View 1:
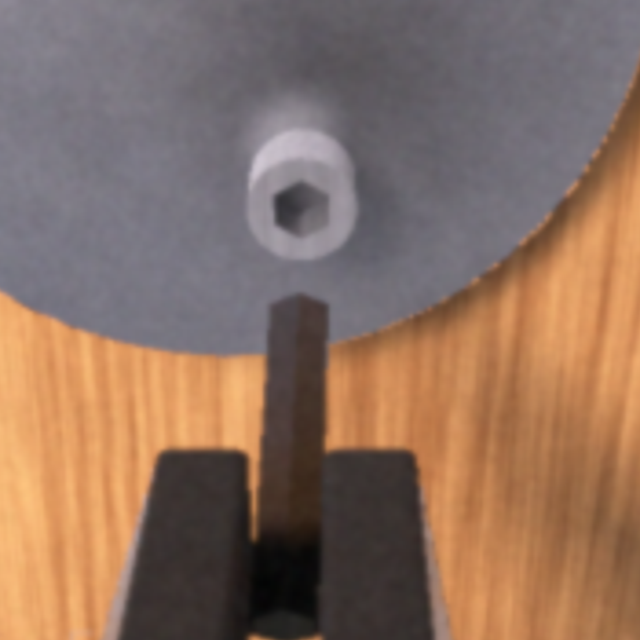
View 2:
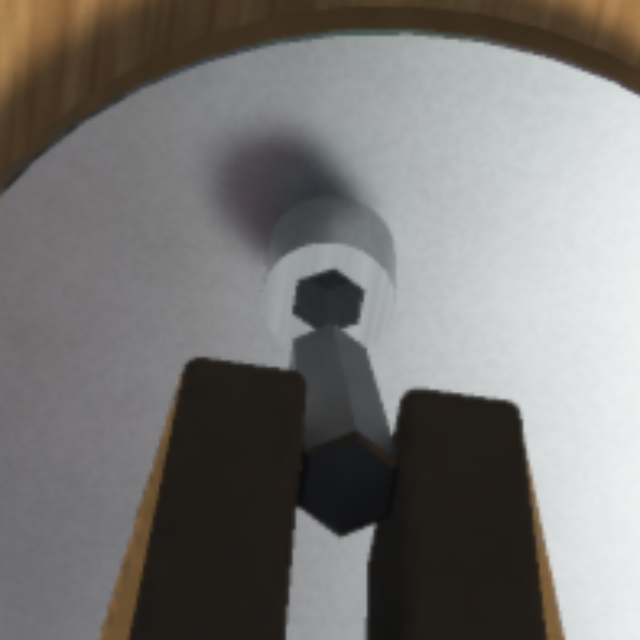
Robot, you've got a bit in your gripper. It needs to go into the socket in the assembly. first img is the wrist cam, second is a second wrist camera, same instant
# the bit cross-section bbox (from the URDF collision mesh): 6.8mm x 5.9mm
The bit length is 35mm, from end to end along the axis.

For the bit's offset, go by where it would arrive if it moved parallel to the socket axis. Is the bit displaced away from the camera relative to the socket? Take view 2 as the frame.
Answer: No

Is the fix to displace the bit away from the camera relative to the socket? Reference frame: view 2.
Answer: Yes

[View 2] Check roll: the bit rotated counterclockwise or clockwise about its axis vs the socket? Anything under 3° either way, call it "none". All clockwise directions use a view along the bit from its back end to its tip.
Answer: none

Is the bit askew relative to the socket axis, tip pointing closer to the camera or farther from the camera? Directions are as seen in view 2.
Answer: Farther

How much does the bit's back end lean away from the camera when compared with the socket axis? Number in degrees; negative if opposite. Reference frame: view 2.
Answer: -20

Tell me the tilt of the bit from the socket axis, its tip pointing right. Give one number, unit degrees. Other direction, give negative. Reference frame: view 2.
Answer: -3

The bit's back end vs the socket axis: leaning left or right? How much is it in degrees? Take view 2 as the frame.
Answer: Right, 3°
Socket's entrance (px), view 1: [301, 210]
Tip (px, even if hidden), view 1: [300, 312]
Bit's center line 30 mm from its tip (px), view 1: [287, 573]
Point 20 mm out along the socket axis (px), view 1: [297, 290]
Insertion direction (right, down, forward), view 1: [0.00, -0.47, 0.88]
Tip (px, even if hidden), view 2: [326, 362]
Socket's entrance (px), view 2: [328, 301]
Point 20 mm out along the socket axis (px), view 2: [319, 428]
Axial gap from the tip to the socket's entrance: 17 mm
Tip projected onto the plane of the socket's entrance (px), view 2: [333, 262]
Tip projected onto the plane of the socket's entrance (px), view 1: [303, 244]

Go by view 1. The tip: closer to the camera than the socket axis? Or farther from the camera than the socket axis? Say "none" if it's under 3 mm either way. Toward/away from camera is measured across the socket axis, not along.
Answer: Farther

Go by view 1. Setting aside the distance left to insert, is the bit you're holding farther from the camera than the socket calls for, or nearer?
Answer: Farther
